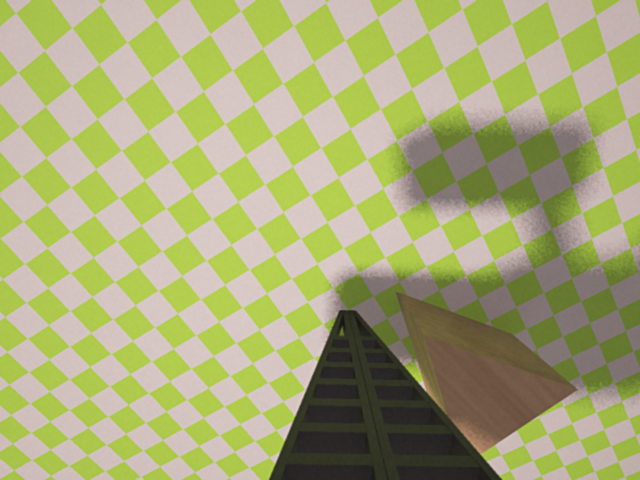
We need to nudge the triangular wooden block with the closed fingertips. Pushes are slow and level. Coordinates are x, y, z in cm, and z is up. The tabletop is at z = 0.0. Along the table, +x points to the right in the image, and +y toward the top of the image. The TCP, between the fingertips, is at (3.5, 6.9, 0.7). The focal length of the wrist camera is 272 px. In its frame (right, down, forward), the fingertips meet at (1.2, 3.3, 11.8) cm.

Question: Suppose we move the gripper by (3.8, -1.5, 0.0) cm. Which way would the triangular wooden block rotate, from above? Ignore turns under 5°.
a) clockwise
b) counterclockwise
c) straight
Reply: a

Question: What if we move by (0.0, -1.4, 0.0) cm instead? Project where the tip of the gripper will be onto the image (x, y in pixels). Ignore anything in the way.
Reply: (346, 344)

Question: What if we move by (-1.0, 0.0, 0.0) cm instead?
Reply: (323, 316)
